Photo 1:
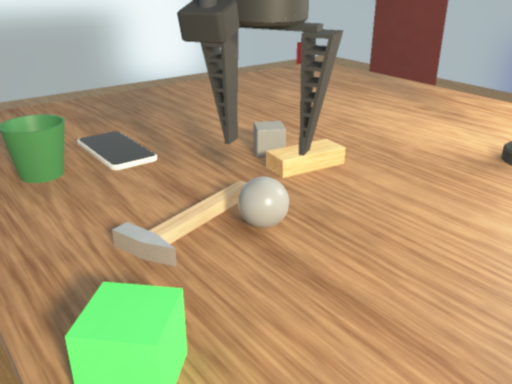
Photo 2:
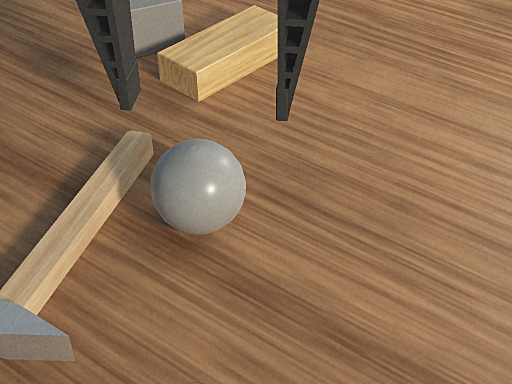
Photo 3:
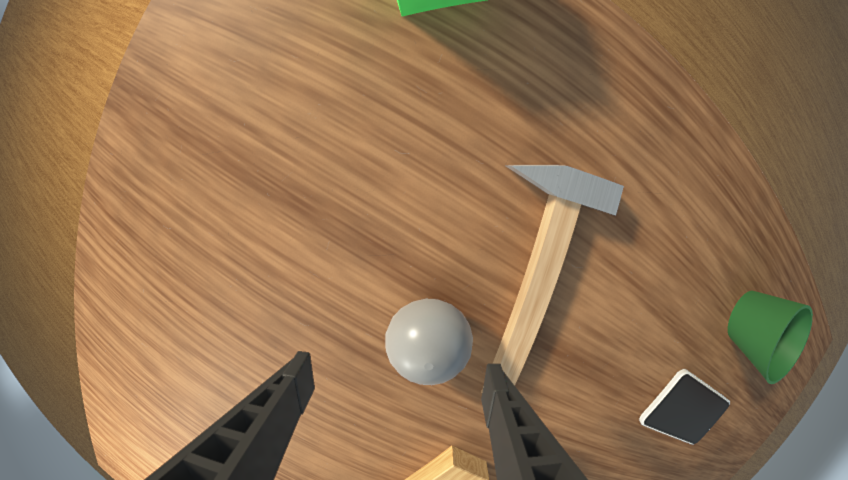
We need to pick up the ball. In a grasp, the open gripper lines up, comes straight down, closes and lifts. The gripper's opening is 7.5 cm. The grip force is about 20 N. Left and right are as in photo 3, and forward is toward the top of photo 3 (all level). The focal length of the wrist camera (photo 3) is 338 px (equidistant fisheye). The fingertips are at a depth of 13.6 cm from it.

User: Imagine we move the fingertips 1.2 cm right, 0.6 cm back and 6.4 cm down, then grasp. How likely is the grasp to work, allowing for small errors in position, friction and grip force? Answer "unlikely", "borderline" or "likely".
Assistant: unlikely

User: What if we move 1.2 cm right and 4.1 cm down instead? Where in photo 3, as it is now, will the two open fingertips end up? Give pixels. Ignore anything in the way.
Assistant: [356, 329] and [494, 336]

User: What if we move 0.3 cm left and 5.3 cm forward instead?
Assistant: [290, 256] and [486, 267]

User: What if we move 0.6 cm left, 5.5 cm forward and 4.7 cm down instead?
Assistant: [319, 228] and [465, 234]

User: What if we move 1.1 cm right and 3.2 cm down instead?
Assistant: [351, 337] and [496, 344]
